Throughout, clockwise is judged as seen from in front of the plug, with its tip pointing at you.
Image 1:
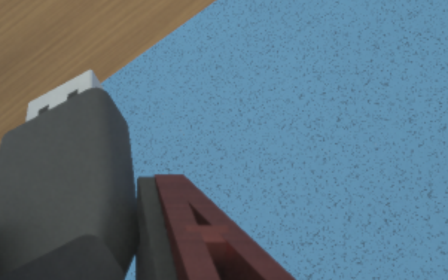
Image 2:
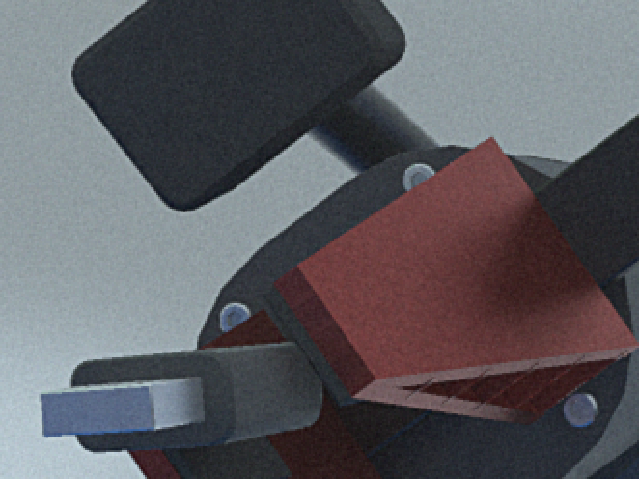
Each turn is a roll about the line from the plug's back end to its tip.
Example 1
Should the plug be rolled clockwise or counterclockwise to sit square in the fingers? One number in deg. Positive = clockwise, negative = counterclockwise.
-31
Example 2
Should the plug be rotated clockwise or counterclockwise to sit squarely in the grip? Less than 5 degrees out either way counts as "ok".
counterclockwise
